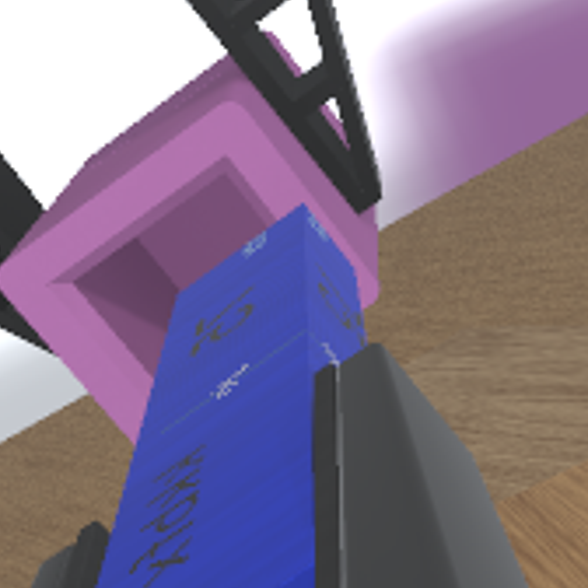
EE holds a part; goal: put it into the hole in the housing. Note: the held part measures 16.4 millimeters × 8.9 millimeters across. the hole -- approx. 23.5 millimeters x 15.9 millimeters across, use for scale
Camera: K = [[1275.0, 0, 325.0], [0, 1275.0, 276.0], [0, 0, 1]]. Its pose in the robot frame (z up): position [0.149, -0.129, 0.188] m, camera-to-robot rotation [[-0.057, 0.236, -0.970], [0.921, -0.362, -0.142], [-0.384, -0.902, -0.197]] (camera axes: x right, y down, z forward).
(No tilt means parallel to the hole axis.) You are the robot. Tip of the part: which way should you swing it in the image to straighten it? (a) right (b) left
a
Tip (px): (266, 281)

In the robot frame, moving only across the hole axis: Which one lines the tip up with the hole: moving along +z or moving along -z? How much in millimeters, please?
2.0 mm -z
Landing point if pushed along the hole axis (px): (276, 231)
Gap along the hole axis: 17.0 mm

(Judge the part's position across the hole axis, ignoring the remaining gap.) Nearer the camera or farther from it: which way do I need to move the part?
Farther from it.

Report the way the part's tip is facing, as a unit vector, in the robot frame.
[-0.99, -0.05, 0.09]
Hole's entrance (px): (186, 284)
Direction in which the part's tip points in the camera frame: [-0.02, -0.30, 0.95]

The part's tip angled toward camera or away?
away

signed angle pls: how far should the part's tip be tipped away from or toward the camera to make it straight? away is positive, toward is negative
-3°

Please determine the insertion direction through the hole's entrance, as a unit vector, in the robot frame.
[-0.99, 0.02, 0.11]
